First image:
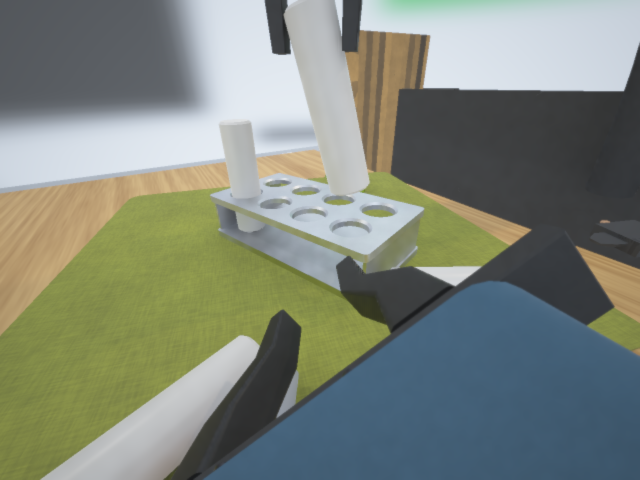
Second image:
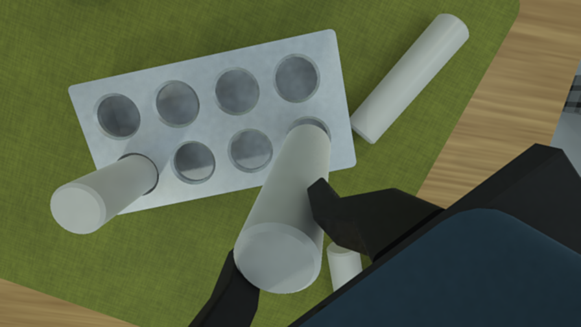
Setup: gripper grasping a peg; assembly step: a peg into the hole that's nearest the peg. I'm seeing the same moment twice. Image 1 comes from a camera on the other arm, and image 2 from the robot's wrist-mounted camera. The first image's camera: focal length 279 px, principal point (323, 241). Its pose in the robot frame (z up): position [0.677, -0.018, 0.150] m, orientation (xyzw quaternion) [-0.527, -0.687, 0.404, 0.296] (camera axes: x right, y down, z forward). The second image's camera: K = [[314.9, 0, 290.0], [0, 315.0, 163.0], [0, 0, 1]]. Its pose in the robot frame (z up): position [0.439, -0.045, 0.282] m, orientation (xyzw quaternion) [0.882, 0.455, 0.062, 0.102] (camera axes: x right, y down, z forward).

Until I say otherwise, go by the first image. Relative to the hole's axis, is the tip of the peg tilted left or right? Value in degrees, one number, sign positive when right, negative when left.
13.8

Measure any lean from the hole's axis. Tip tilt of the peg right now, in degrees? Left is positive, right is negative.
-13.8°

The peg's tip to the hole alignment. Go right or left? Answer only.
right
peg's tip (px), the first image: (350, 188)
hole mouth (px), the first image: (350, 227)
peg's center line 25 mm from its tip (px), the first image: (342, 155)
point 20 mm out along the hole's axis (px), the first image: (351, 203)
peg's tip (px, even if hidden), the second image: (307, 145)
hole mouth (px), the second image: (308, 139)
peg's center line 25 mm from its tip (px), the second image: (303, 160)
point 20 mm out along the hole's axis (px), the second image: (310, 143)
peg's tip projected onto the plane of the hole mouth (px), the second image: (304, 137)
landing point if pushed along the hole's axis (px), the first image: (349, 225)

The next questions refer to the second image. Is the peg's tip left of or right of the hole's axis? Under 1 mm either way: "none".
left
